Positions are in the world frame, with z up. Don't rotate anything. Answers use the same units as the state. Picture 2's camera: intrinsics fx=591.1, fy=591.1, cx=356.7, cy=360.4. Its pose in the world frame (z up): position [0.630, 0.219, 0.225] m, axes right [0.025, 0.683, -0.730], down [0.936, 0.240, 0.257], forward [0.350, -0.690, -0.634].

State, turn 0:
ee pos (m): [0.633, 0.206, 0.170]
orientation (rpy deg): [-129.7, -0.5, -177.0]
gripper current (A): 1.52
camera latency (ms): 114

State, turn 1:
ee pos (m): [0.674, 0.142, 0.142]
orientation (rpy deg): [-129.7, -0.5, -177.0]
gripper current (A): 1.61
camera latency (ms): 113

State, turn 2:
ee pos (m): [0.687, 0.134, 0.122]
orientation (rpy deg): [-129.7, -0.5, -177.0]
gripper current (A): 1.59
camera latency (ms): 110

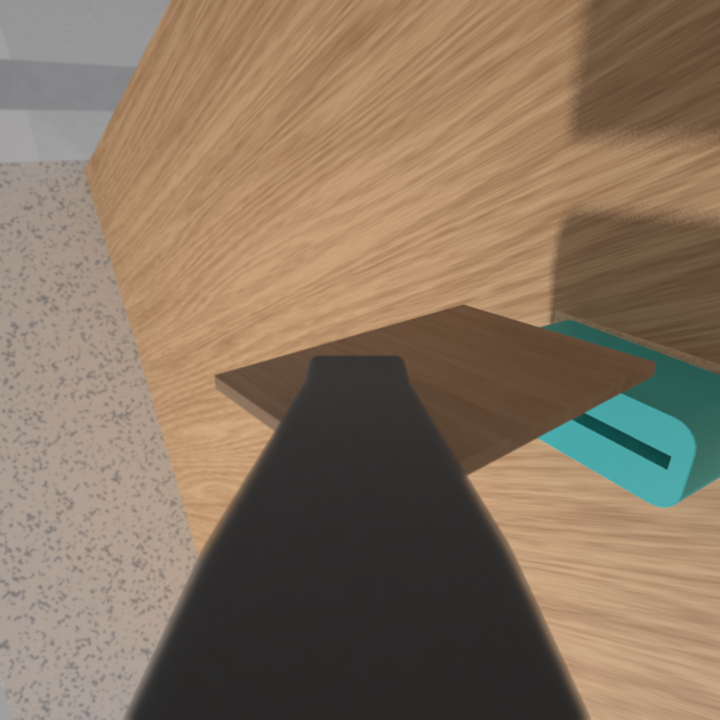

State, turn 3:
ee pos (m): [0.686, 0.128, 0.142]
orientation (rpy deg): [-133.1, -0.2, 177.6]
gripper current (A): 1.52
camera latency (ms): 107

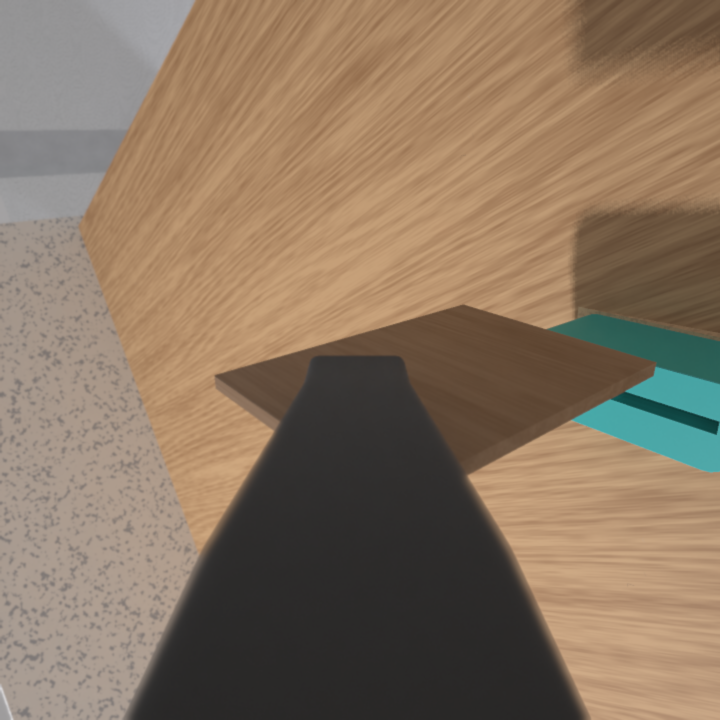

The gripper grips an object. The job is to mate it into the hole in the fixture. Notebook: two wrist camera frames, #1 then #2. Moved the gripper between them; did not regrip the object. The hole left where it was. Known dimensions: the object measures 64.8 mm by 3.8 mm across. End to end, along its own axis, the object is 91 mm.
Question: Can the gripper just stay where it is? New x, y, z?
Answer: [0.686, 0.128, 0.142]
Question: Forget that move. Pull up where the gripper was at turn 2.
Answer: [0.687, 0.134, 0.122]
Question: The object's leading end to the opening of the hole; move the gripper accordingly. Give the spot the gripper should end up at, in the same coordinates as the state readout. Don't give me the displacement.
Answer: [0.712, 0.137, 0.112]
